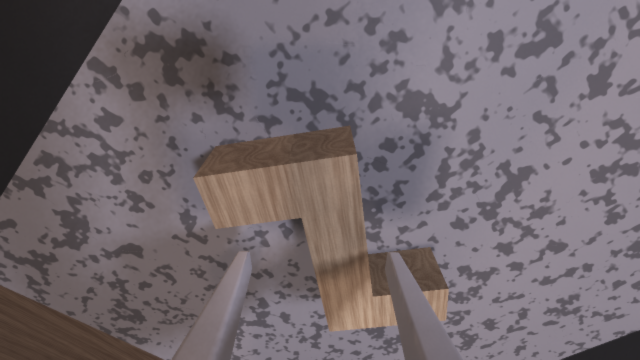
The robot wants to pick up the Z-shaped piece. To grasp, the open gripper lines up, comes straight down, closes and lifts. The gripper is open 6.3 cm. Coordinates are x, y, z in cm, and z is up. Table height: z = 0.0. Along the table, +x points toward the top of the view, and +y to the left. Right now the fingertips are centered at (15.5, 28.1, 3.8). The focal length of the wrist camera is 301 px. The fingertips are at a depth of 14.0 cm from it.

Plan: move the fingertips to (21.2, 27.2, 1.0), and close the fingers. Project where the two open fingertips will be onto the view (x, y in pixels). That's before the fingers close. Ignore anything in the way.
(268, 123) and (409, 124)

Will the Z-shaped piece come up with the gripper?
No

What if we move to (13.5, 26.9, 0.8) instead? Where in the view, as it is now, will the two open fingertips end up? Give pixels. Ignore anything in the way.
(285, 246) and (392, 247)
